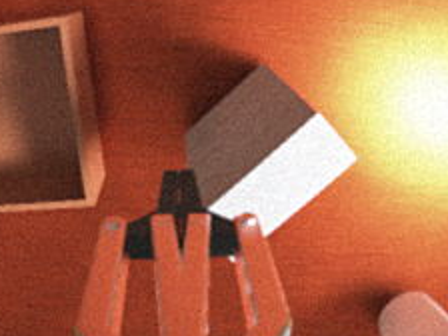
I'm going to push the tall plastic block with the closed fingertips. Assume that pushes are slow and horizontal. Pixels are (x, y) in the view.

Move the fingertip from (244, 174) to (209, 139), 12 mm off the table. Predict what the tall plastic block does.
It slides, and turns clockwise by about 35° (seen from above).
